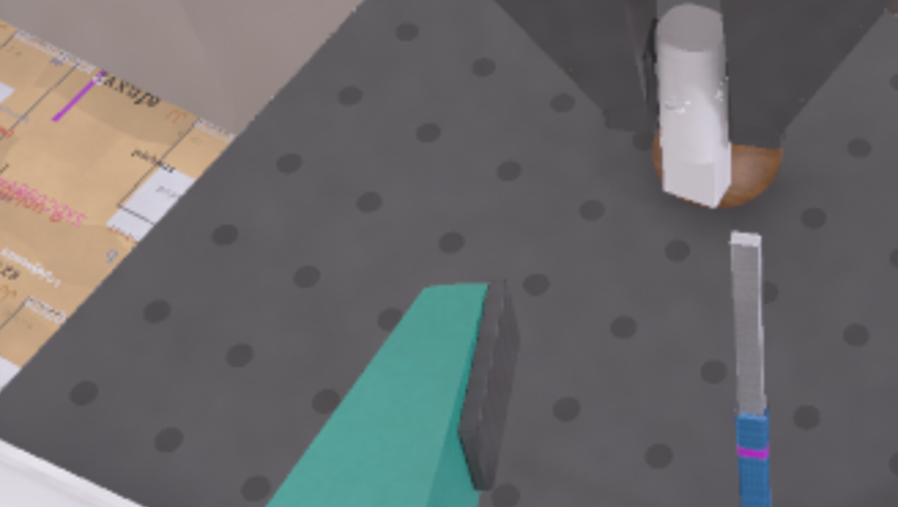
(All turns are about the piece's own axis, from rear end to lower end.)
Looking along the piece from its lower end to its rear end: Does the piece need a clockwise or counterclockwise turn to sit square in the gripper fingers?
clockwise
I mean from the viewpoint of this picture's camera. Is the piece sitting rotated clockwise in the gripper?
yes
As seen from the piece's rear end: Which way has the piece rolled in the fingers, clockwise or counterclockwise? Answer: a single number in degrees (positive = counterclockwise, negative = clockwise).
-15
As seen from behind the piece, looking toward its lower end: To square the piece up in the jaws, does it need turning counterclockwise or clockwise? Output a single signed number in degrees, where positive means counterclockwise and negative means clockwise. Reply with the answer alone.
+15
